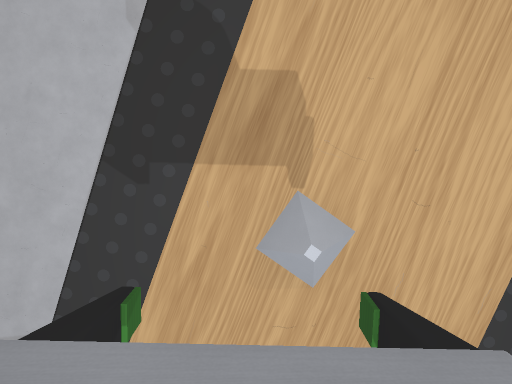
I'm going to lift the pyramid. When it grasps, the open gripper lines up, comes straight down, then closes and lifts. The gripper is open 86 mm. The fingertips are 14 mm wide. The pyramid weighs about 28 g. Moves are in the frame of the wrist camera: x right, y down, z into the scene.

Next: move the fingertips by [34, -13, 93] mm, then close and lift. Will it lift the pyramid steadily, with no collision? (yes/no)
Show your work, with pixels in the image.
Open fingertips: [239, 240] and [372, 243]
Their height above the table: 16 mm
Way in: clear.
The fingers overlap it by 16 mm from their tips.
They meet a corner or a slope.
That's too steep for friction to hold.
Answer: no
